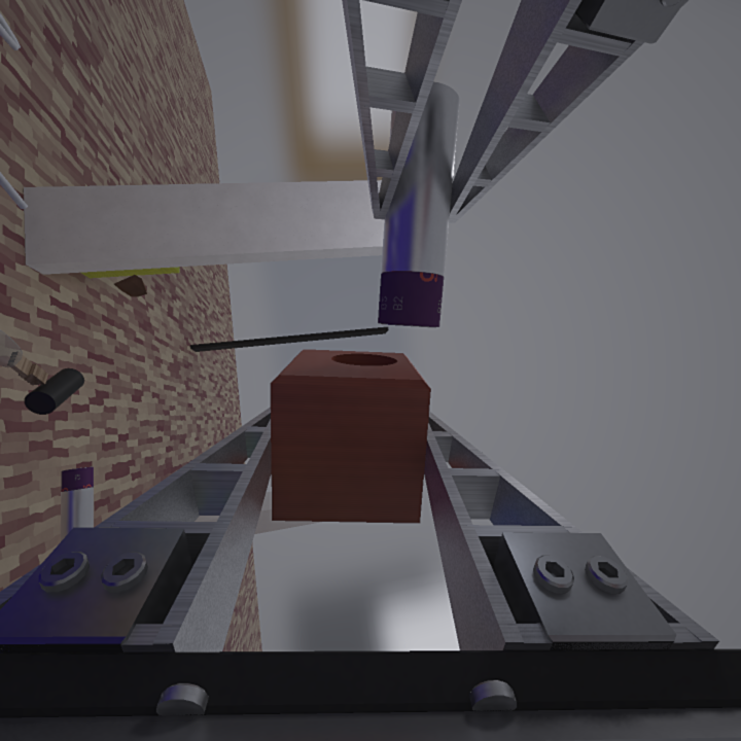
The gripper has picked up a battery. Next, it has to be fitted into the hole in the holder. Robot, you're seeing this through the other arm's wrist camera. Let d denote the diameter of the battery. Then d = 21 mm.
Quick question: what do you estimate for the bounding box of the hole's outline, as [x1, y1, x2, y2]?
[331, 353, 397, 365]
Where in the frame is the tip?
(408, 326)
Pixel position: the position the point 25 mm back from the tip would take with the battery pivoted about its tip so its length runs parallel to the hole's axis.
(413, 249)
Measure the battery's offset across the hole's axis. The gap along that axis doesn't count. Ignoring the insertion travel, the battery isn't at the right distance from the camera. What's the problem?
It's too far from the camera.
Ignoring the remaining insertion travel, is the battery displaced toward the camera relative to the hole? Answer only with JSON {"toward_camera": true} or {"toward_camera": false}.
{"toward_camera": false}
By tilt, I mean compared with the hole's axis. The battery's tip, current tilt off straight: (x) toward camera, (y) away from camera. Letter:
x
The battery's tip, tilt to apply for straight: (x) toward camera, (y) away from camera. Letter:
y
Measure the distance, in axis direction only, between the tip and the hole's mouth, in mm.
11
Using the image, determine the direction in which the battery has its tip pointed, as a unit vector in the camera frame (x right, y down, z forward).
[-0.06, 0.99, 0.14]
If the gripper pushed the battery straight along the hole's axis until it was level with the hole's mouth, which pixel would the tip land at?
(406, 357)
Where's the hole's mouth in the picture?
(364, 359)
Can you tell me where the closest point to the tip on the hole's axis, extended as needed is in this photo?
(365, 326)
